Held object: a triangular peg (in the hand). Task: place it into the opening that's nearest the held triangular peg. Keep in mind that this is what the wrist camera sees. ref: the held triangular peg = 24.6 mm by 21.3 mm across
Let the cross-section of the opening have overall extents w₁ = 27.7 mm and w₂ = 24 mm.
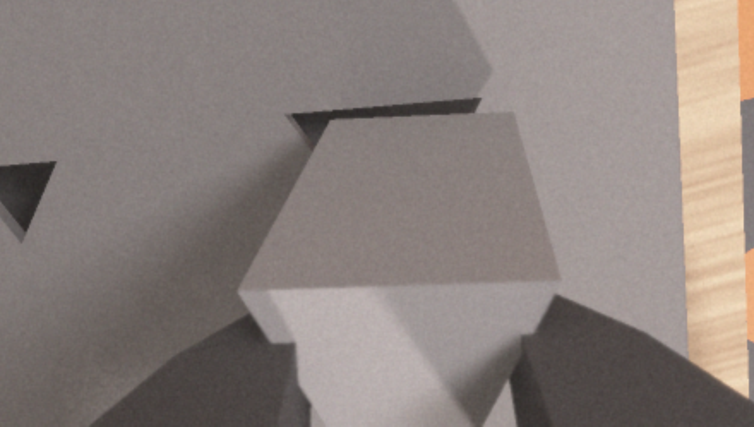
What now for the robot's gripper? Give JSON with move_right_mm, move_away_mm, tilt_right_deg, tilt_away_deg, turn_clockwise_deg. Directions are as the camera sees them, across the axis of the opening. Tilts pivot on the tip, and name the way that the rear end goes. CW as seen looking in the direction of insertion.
{"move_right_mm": -4.9, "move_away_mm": 0.8, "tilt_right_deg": 3, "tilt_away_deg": 7, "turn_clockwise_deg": -2}
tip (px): (424, 167)
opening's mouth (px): (387, 160)

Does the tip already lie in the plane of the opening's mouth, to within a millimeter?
no
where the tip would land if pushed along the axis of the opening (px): (422, 152)
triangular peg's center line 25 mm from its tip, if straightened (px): (433, 239)
